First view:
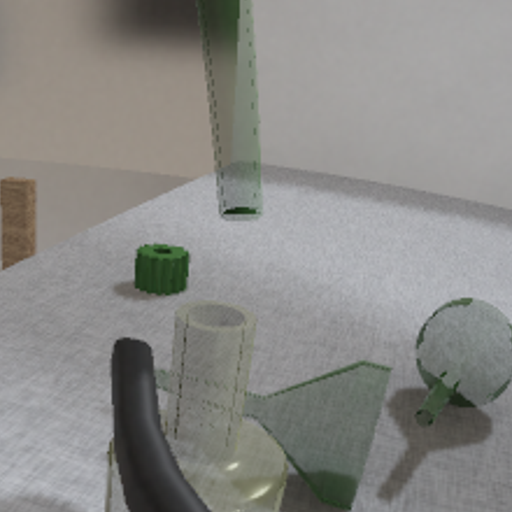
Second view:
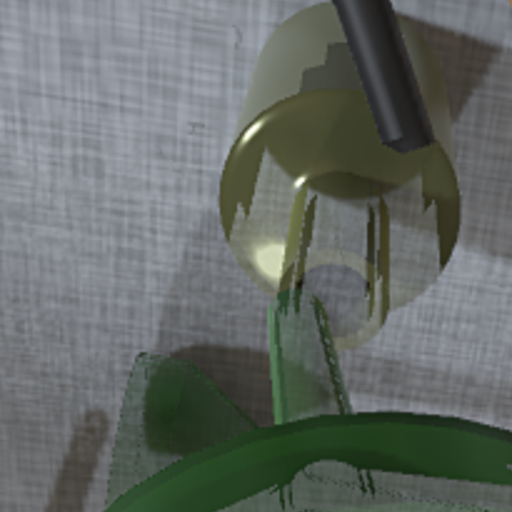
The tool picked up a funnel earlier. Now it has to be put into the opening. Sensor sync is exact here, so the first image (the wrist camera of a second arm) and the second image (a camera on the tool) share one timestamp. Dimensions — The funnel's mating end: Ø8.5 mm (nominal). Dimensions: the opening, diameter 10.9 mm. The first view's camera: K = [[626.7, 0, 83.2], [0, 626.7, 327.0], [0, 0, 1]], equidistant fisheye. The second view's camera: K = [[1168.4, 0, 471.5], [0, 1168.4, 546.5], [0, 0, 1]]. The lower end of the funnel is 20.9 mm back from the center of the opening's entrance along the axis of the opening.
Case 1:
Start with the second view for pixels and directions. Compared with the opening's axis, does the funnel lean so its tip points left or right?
Left
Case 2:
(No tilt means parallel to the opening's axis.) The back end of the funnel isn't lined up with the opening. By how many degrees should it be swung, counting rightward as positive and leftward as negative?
-7°
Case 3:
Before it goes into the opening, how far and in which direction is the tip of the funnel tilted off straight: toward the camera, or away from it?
4° away from the camera
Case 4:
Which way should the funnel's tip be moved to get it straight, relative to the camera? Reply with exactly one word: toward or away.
toward
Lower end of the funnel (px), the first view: (240, 216)
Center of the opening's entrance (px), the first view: (216, 315)
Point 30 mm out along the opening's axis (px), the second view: (324, 418)
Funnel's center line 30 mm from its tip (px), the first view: (226, 25)
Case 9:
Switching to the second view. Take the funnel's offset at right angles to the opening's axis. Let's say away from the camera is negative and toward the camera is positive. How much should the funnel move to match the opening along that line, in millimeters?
-7.8 mm
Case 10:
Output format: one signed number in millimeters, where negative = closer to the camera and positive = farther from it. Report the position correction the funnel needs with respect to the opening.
7.8
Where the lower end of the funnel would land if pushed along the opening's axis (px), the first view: (227, 335)
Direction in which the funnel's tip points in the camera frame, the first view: [0.12, 0.91, 0.40]
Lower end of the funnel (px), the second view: (296, 315)
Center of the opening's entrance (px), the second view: (333, 301)
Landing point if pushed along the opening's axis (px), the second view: (306, 242)
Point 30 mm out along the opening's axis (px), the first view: (231, 151)
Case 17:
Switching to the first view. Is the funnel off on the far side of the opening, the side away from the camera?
No
